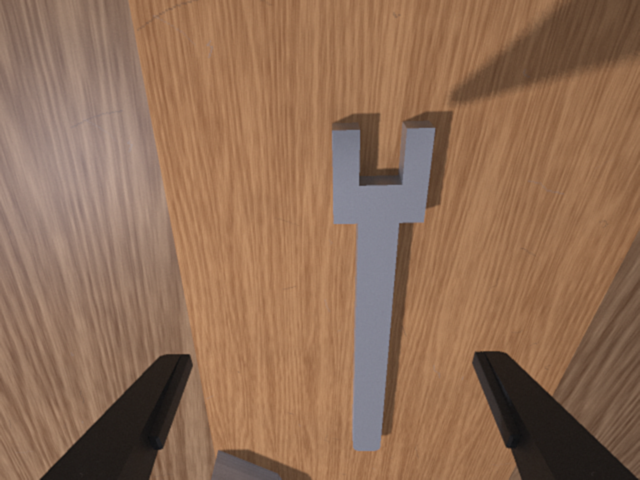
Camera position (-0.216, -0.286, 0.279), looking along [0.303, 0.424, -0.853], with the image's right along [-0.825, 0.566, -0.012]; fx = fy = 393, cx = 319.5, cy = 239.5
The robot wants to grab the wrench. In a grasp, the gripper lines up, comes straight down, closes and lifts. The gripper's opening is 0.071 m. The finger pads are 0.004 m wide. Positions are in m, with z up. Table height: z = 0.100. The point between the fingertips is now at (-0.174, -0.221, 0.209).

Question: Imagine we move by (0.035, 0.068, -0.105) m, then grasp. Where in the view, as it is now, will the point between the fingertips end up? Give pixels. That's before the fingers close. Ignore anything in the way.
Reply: (343, 307)

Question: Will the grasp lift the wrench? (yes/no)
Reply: yes

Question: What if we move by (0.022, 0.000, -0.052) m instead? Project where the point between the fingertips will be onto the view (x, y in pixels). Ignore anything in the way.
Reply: (281, 276)

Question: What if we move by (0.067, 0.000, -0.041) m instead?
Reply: (188, 341)

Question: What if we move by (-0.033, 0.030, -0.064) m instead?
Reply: (439, 243)
